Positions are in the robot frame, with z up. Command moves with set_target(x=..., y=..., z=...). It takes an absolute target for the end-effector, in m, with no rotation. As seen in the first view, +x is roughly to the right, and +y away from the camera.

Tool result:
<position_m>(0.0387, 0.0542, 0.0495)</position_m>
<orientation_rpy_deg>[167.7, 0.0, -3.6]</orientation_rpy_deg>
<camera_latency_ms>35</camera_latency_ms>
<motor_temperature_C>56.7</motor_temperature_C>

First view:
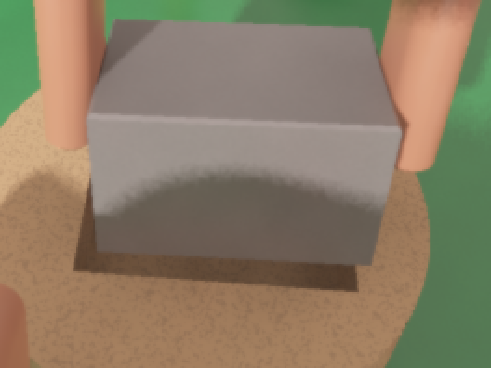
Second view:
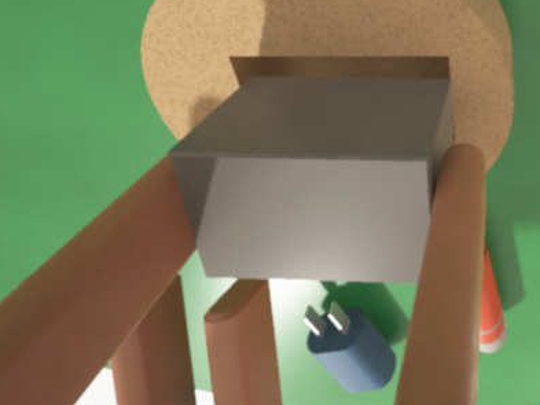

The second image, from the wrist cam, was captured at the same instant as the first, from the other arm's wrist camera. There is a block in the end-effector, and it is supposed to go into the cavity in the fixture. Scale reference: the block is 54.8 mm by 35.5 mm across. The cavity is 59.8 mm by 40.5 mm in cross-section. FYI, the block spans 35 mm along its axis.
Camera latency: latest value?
35 ms
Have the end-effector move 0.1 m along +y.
set_target(x=0.0387, y=0.1542, z=0.0495)
